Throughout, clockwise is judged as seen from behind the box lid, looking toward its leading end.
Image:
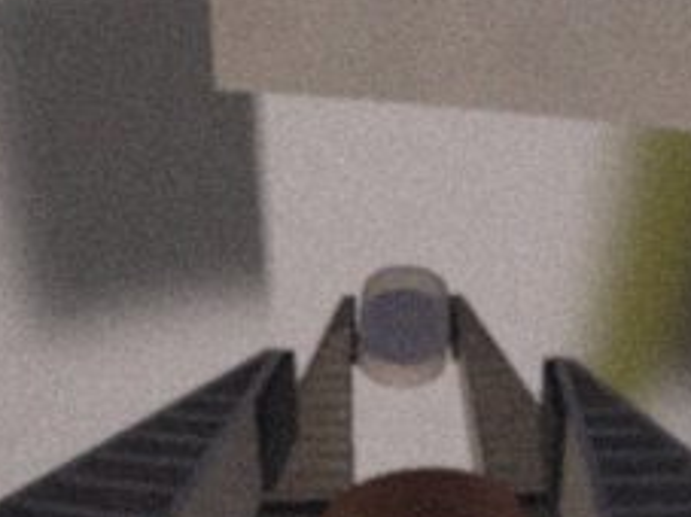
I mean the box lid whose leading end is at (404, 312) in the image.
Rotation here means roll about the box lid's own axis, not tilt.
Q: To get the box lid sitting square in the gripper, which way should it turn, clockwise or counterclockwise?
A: clockwise
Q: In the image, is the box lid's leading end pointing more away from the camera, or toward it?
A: toward
